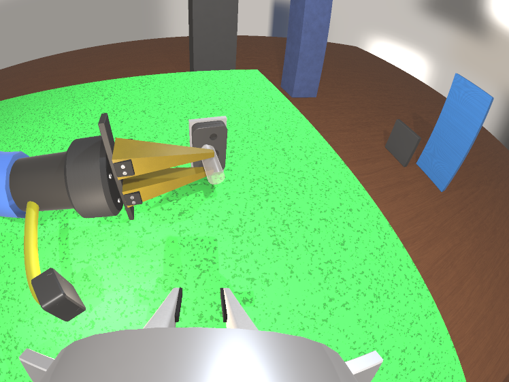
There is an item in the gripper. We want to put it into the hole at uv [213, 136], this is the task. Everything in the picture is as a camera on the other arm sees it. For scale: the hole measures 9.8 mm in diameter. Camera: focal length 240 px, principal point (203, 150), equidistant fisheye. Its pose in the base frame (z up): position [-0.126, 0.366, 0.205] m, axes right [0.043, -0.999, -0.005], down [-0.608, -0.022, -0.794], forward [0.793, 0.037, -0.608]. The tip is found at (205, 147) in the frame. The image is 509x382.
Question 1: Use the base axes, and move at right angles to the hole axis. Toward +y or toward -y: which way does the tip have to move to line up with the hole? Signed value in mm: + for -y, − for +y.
15
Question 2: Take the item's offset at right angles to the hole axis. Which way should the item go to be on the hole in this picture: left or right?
right
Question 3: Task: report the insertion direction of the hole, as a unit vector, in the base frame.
[0.97, 0.24, 0.00]
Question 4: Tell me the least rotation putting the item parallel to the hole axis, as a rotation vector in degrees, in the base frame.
[0, 0, 0]
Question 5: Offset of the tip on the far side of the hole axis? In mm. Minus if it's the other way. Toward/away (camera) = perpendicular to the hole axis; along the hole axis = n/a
-9
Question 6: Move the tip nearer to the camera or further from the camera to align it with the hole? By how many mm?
9 mm further
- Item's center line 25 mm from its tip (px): (210, 161)
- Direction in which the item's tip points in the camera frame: [-0.20, -0.60, 0.78]
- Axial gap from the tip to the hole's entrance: 25 mm
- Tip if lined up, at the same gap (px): (218, 148)
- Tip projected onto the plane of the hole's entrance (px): (201, 135)
